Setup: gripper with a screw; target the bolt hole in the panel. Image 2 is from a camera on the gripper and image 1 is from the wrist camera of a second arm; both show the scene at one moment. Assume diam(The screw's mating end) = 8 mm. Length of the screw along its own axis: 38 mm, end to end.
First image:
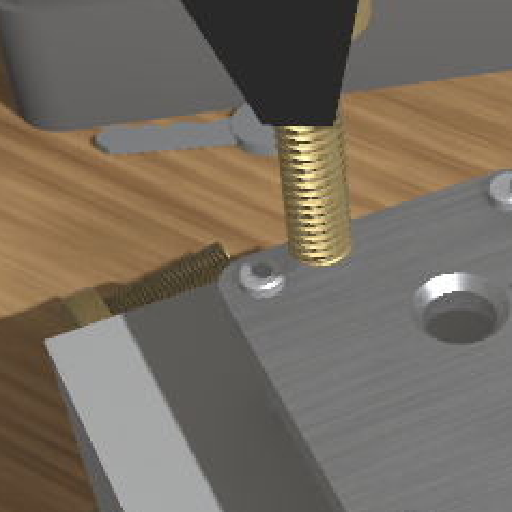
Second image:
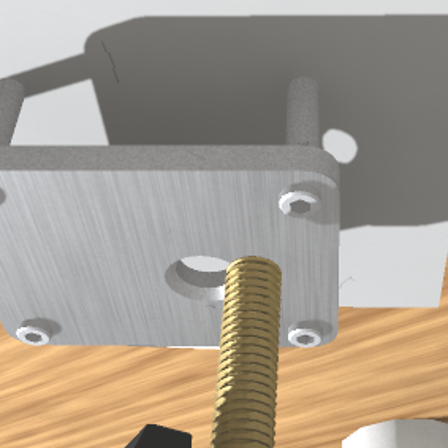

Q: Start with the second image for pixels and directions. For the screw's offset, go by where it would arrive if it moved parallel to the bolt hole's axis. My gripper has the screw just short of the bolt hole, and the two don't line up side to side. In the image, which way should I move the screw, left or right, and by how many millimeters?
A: Left, 7 mm
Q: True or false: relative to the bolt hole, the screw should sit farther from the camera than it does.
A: True
